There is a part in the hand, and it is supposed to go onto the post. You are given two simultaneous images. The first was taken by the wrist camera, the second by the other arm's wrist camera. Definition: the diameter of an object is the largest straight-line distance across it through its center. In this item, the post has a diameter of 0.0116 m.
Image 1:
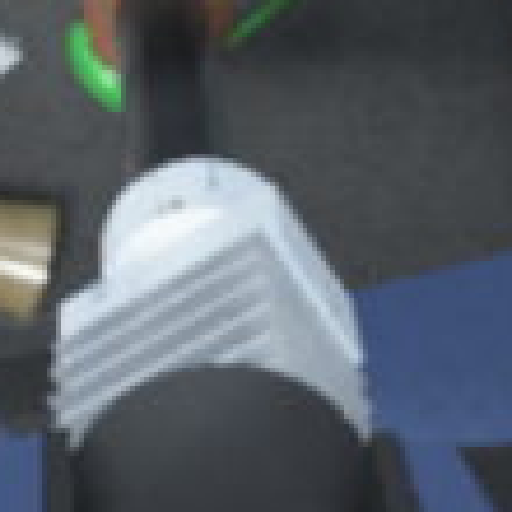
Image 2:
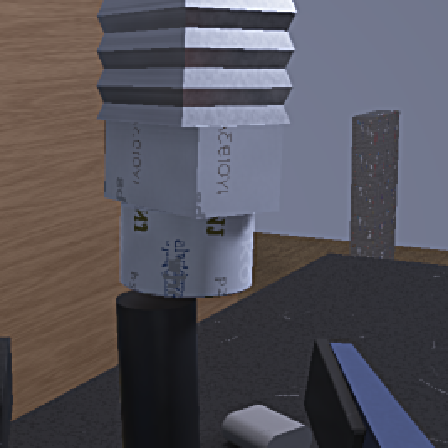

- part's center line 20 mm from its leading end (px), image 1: (208, 349)
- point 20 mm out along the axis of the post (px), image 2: (150, 158)
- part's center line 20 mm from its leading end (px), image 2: (189, 139)
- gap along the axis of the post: 2.2 mm
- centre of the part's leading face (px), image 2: (184, 282)
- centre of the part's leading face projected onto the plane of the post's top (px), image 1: (198, 237)
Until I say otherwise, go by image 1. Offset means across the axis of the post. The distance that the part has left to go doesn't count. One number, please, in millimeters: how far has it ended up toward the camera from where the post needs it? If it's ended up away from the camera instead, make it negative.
+4.1 mm
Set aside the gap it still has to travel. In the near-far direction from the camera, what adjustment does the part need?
Move it farther from the camera.
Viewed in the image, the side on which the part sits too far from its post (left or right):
Right
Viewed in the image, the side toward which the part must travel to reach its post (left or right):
Left
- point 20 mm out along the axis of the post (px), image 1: (210, 387)
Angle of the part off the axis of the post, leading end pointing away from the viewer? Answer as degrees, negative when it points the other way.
3.5
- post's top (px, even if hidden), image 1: (195, 275)
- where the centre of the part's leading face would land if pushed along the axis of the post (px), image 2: (185, 297)
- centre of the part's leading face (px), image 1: (200, 248)
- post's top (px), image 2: (155, 297)
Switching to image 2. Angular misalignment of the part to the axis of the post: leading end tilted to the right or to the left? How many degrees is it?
3.2 degrees left
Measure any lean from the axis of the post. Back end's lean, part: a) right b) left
a
